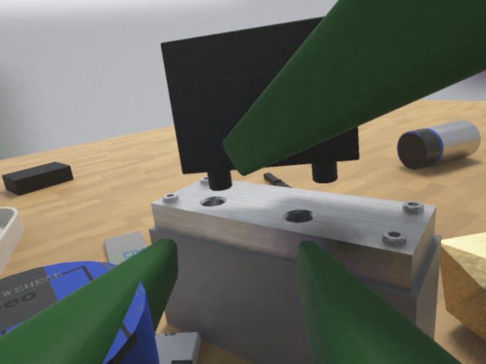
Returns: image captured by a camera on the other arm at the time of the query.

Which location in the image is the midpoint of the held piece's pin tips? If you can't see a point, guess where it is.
(271, 184)
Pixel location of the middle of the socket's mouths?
(252, 208)
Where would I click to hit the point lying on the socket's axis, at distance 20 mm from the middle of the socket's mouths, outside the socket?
(247, 151)
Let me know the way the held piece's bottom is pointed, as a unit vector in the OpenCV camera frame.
[0.13, 0.96, 0.25]
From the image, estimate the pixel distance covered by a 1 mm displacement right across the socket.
2.9
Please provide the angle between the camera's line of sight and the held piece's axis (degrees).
74°
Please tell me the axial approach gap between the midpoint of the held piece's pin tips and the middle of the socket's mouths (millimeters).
7.9 mm
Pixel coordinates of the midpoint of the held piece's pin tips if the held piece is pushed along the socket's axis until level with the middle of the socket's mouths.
(273, 206)
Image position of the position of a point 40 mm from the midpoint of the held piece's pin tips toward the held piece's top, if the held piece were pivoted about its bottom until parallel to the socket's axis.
(261, 60)
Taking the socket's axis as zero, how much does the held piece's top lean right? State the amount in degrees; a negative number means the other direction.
-1
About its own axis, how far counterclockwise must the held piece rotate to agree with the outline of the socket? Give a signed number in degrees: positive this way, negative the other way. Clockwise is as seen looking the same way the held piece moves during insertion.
-25
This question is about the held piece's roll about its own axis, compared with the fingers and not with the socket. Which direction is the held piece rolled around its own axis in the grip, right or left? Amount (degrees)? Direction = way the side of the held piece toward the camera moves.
Right, 25°
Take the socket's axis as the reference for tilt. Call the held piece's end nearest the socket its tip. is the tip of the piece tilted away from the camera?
no
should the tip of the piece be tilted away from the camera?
yes
